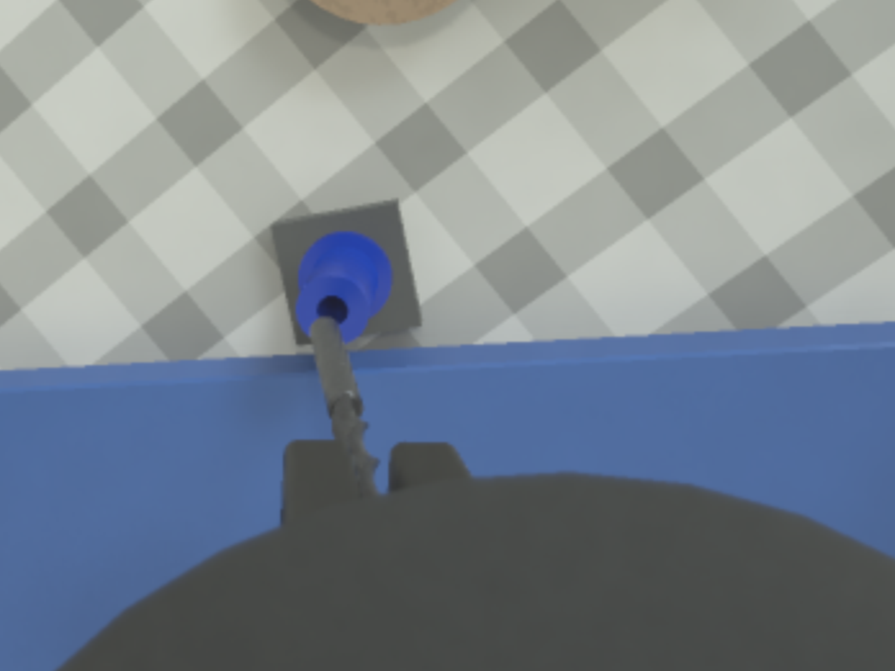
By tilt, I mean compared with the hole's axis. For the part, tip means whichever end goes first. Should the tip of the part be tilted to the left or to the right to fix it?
The tip should be tilted to the right.
